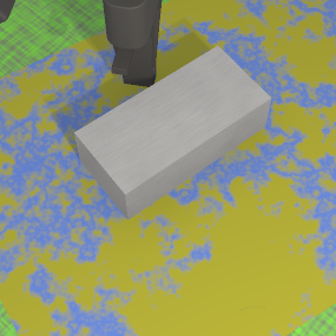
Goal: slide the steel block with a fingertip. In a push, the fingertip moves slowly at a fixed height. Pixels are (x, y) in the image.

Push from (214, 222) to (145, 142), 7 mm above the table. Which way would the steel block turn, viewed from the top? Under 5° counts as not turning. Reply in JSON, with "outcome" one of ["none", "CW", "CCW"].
{"outcome": "CW"}
